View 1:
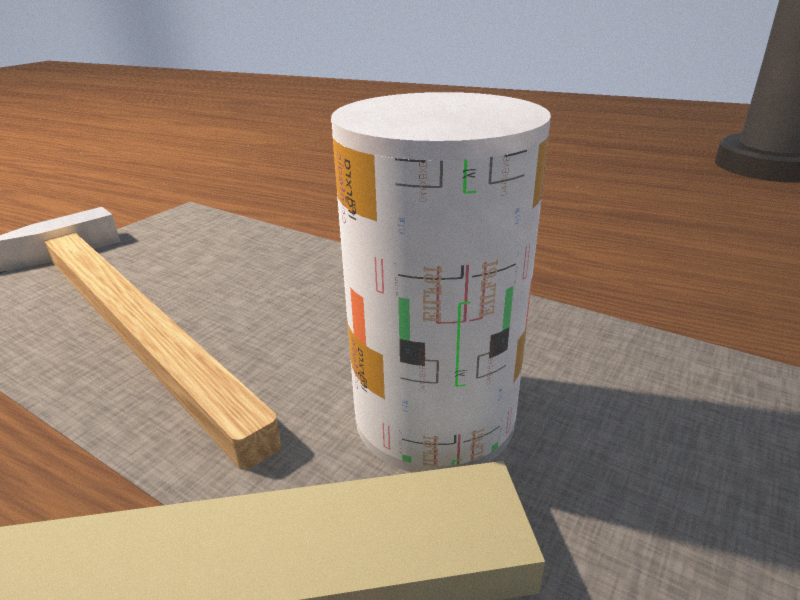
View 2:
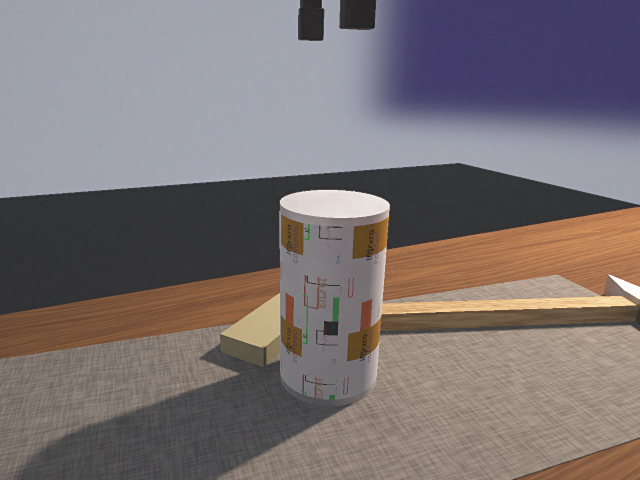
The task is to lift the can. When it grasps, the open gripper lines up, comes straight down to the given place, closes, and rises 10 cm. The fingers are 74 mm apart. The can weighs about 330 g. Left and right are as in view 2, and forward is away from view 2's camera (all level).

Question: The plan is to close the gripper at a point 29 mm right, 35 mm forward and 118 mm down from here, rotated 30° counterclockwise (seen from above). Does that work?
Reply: No
